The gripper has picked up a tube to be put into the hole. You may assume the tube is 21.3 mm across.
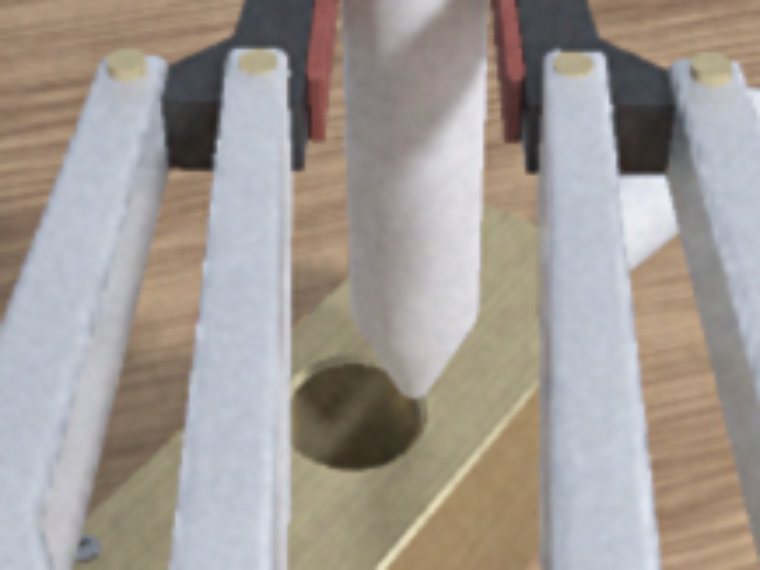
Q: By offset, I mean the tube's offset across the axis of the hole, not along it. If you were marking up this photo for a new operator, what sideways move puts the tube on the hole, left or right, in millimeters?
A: Left, 10.8 mm
